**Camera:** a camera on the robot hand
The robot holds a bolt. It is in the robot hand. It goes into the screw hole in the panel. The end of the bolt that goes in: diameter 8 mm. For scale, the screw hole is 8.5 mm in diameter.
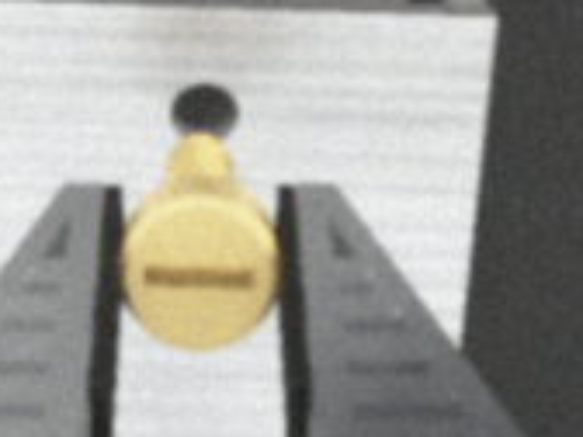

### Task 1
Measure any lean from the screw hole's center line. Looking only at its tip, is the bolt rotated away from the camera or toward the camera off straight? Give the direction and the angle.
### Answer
Away from the camera, 13°
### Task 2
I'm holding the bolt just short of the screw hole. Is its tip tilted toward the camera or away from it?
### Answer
Away from the camera.
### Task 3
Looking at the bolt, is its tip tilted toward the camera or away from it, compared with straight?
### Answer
away
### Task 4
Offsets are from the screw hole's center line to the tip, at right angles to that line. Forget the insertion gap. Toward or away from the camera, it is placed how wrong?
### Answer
Too far away from the camera
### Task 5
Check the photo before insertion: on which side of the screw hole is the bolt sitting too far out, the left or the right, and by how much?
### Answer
The left, 1 mm
